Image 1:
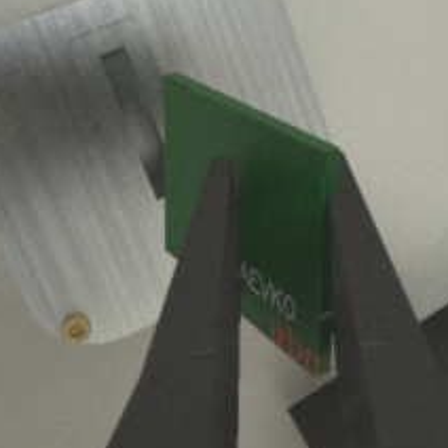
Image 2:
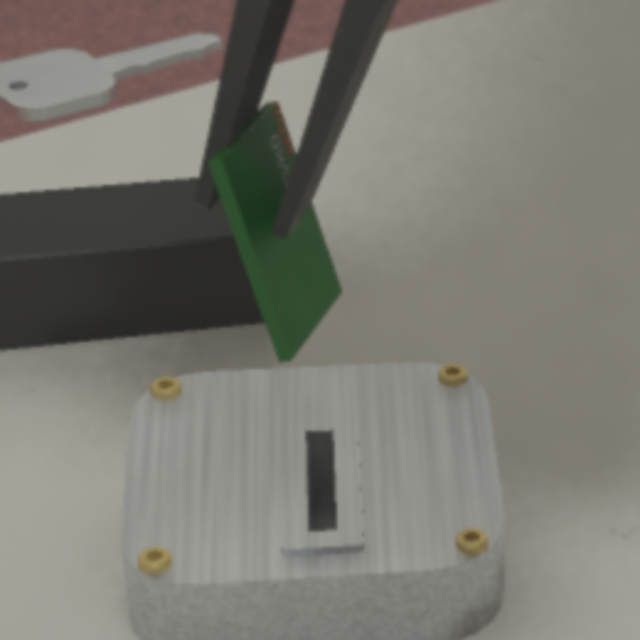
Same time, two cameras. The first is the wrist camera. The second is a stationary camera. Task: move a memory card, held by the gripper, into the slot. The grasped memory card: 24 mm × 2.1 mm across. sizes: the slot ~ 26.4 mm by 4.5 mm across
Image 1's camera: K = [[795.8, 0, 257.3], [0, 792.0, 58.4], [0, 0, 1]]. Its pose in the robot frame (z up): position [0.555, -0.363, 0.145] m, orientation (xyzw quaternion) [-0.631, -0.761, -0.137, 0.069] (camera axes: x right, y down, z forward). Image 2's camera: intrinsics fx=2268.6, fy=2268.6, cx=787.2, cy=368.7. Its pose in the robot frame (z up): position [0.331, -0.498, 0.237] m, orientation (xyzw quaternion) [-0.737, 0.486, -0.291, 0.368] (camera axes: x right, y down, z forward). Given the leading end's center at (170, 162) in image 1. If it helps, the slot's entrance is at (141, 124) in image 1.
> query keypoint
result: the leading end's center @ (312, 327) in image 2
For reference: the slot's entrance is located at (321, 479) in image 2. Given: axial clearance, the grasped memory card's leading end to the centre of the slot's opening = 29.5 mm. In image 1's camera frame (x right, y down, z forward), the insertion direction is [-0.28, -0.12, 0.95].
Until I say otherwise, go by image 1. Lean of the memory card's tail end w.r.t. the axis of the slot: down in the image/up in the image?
down

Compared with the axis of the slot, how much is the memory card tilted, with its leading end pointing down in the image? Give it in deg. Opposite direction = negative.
-6

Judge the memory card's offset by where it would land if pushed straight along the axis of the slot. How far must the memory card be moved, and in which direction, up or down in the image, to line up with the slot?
1 mm down

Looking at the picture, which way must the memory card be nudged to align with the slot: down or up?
Down
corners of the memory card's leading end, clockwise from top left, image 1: (162, 74), (176, 71), (178, 245), (164, 249)
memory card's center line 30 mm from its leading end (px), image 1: (315, 258)

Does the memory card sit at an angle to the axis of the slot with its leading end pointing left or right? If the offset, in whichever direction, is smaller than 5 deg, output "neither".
left

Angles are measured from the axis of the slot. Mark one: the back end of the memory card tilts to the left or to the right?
right

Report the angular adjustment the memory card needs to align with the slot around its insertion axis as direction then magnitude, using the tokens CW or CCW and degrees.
CCW 18

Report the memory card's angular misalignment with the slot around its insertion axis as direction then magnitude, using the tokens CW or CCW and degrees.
CW 18
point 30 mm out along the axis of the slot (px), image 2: (312, 320)
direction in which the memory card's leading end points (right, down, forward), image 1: [-0.56, -0.21, 0.80]
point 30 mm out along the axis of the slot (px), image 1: (173, 171)
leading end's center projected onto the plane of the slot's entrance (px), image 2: (320, 483)
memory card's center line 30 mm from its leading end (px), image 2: (248, 142)
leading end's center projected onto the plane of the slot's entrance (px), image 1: (139, 118)

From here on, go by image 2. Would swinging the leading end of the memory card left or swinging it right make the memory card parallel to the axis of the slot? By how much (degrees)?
left, 15 deg

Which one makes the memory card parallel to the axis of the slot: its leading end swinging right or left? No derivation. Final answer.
left
